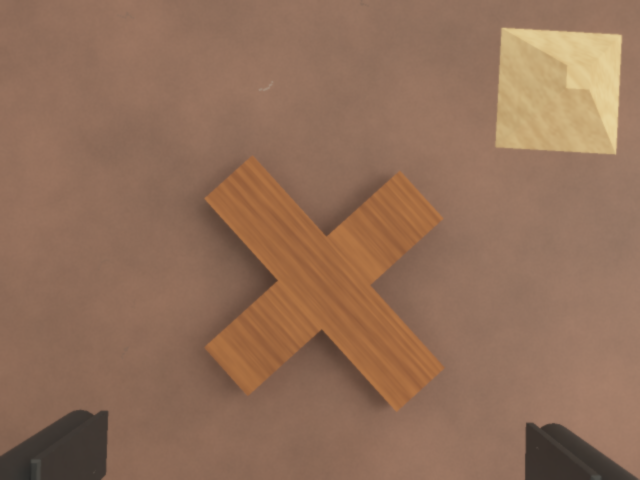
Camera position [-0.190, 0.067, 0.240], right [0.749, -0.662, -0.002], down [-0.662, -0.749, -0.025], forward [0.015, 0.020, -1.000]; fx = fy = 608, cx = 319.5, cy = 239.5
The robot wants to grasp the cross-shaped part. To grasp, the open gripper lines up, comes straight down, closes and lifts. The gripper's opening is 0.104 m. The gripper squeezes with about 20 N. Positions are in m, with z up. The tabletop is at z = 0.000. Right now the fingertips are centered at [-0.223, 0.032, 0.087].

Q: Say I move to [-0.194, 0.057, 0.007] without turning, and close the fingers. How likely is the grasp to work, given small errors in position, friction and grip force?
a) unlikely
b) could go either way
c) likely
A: c

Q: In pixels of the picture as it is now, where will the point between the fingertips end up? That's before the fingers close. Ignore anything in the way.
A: [330, 281]

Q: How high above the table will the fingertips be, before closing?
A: 0.007 m
